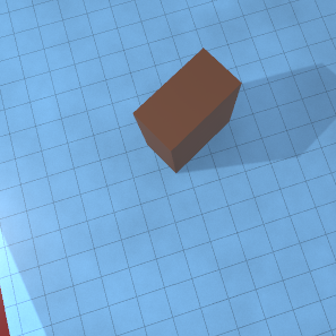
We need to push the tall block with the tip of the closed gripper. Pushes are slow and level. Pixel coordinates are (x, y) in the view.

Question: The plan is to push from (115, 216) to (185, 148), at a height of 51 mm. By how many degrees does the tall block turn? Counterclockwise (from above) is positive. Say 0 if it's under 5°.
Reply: 12
